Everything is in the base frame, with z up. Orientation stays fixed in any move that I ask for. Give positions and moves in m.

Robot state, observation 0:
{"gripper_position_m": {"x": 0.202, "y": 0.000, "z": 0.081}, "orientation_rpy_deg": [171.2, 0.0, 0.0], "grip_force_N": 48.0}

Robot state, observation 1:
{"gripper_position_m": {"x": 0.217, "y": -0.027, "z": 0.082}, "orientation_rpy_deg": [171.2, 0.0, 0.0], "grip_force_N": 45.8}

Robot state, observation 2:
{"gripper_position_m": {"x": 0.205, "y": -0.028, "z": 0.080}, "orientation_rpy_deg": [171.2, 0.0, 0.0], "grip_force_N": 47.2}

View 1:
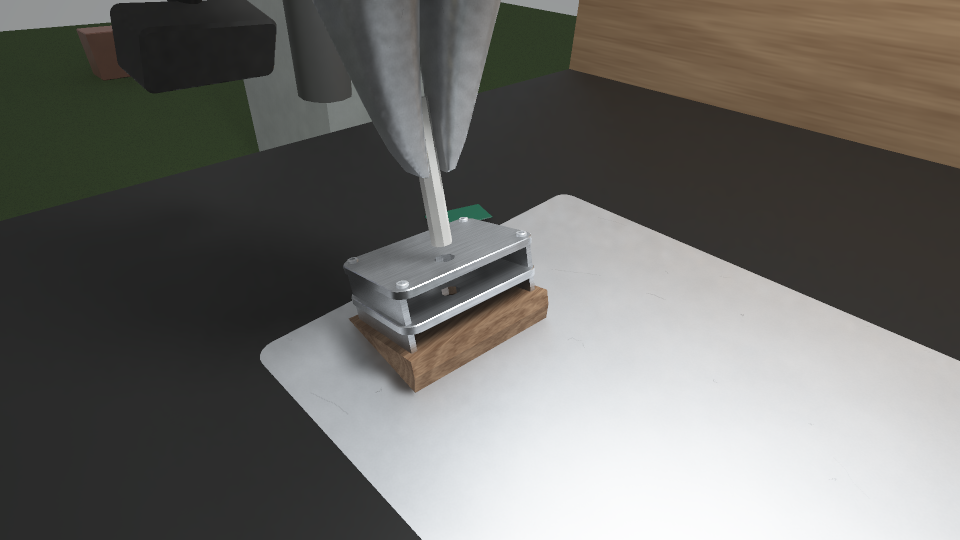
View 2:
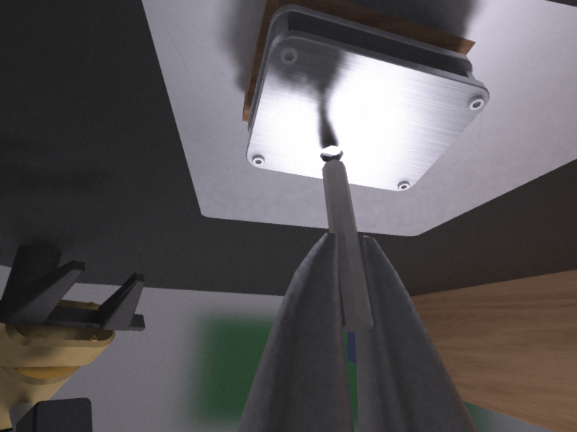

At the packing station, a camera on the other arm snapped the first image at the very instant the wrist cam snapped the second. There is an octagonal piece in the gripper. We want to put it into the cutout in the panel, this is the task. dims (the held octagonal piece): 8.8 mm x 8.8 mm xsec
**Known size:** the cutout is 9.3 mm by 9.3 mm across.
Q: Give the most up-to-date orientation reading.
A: [171.2, 0.0, 0.0]
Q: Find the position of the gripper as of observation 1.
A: {"x": 0.217, "y": -0.027, "z": 0.082}
